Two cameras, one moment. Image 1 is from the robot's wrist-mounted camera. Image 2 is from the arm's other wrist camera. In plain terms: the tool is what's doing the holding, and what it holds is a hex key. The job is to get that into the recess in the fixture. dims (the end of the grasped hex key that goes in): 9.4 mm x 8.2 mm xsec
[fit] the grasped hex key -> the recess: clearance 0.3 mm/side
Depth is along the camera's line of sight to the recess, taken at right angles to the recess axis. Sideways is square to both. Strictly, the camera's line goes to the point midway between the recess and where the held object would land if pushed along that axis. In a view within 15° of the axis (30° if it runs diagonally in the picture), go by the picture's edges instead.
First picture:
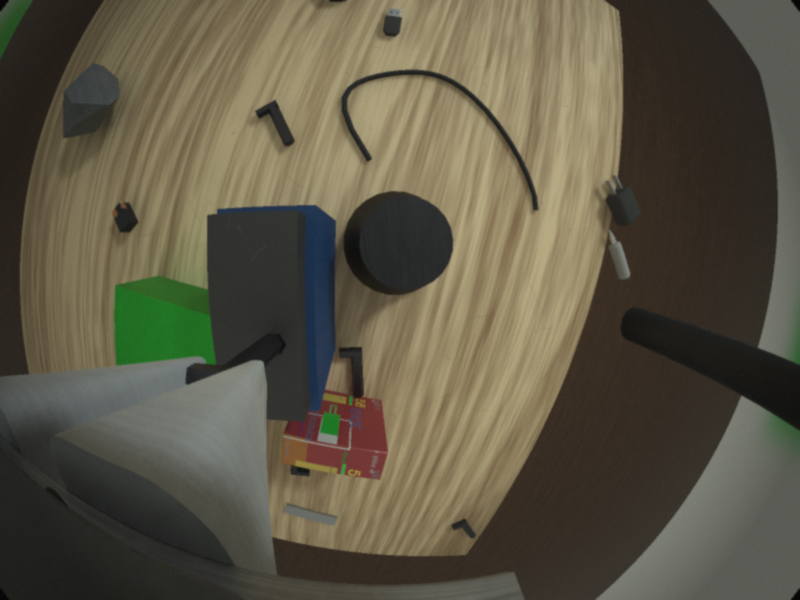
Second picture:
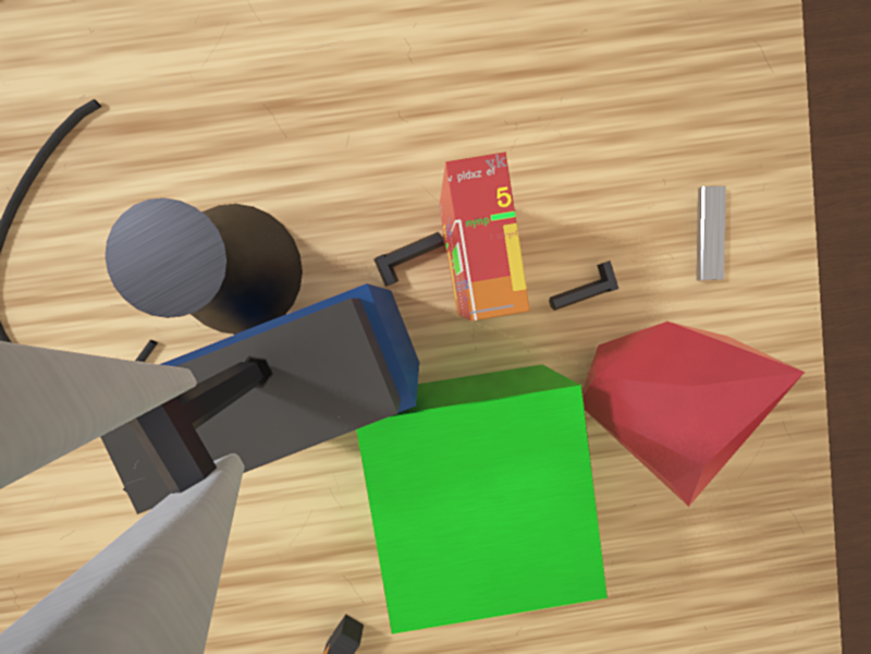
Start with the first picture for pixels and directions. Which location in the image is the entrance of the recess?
(273, 344)
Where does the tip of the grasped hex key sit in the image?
(272, 343)
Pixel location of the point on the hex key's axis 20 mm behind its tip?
(253, 359)
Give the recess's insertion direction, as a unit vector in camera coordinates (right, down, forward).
[-0.11, -0.18, 0.98]
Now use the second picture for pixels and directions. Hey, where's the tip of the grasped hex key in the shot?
(248, 374)
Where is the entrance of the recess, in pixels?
(255, 372)
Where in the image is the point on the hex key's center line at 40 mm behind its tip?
(162, 426)
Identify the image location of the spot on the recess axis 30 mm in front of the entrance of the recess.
(200, 395)
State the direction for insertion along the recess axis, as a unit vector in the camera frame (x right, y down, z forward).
[-0.03, -0.07, 1.00]
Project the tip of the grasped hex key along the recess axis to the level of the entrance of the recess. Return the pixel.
(251, 372)
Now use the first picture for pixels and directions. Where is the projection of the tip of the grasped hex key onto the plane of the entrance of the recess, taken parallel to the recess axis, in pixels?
(274, 341)
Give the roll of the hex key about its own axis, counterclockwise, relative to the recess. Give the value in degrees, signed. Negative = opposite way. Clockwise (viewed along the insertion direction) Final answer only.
+2
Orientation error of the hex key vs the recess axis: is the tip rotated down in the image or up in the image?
down
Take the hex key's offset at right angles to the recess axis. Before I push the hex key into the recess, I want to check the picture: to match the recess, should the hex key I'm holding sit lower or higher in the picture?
lower
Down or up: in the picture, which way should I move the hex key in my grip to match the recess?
down
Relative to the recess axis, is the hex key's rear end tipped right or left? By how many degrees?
left, 5°
